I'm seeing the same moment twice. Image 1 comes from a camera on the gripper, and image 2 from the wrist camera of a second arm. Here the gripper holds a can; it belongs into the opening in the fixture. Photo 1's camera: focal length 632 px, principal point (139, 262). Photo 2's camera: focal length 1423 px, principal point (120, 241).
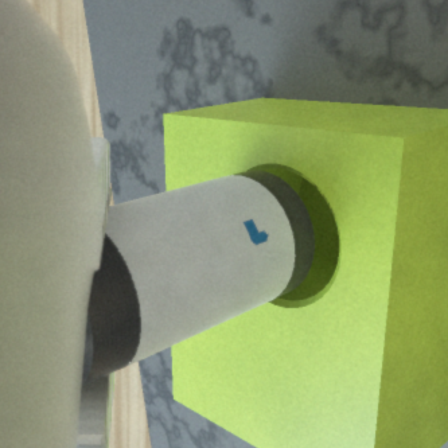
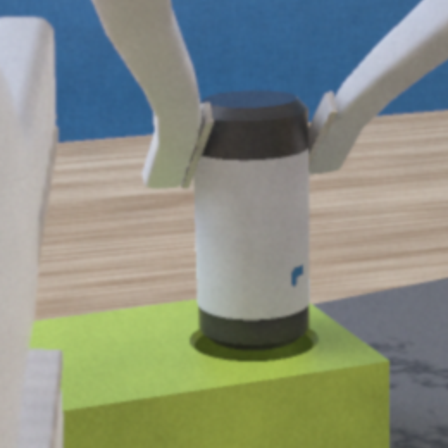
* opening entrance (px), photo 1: (276, 237)
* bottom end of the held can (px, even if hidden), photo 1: (268, 231)
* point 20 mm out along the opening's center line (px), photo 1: (191, 268)
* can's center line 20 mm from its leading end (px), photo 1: (182, 261)
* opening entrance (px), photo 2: (253, 339)
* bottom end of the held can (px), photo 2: (254, 335)
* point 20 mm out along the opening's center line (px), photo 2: (251, 239)
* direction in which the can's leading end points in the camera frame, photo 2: [0.04, 0.96, 0.27]
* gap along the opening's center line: 0 mm
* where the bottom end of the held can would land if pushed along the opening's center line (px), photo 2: (254, 335)
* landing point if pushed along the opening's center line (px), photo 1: (268, 230)
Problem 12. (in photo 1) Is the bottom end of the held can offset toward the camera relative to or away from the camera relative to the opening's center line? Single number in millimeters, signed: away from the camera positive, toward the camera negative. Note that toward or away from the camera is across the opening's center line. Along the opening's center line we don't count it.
1
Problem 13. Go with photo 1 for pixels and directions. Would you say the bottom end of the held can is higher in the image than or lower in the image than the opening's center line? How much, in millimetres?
1 mm higher
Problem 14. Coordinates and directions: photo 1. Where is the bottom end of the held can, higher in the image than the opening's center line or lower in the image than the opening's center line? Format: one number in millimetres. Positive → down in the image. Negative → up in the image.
-1
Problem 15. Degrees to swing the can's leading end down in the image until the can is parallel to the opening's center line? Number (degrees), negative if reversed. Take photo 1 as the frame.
0
